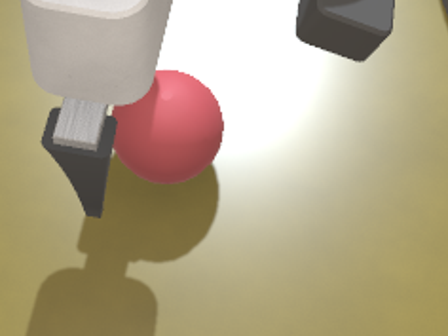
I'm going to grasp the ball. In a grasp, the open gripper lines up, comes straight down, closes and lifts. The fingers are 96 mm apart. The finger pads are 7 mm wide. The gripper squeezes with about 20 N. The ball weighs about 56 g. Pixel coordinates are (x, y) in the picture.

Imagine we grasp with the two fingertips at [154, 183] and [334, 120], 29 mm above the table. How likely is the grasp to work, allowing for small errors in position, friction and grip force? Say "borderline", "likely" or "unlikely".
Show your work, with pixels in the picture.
Way in: clear.
The fingers overlap it by 13 mm from their tips.
They only catch its edge, so the first finger pushes it aside.
Answer: unlikely
